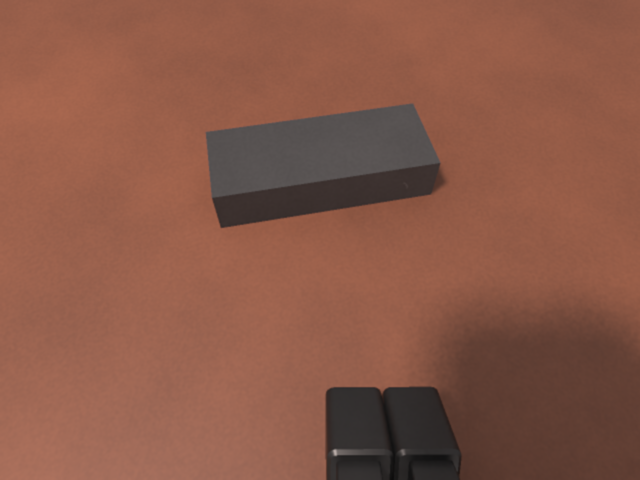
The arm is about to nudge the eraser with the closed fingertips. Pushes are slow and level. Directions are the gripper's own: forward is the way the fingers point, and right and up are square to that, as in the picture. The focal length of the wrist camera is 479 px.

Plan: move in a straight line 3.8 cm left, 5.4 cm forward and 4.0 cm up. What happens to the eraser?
It slides, and turns clockwise by about 45° (seen from above).

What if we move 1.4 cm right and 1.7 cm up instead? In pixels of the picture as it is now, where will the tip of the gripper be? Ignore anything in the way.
[472, 333]
